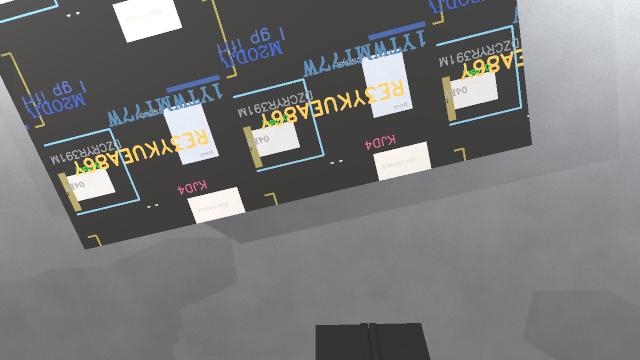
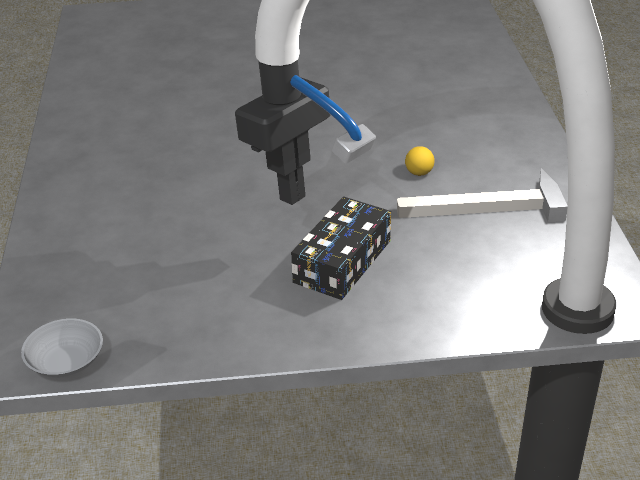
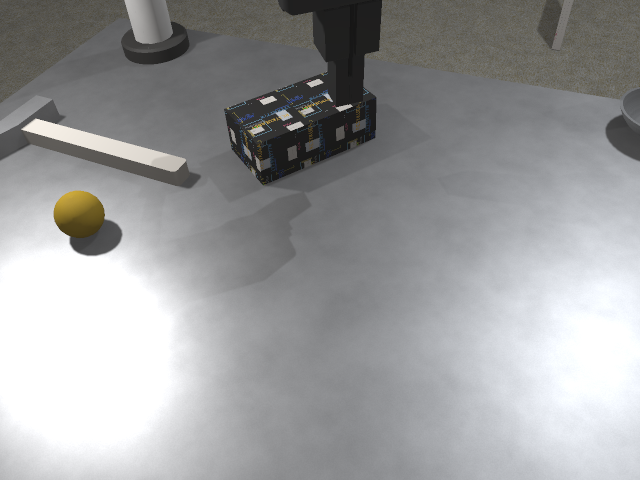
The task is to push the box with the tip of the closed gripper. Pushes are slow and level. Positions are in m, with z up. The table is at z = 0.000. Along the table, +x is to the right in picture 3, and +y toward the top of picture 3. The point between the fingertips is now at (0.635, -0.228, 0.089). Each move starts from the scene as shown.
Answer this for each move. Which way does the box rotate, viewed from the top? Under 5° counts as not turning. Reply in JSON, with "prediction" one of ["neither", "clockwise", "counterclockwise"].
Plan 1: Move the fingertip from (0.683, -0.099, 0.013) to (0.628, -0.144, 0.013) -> {"prediction": "neither"}
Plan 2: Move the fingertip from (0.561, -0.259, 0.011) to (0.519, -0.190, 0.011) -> {"prediction": "clockwise"}
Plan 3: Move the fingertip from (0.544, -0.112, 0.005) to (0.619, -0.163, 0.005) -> {"prediction": "clockwise"}
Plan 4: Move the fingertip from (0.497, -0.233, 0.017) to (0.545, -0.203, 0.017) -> {"prediction": "neither"}
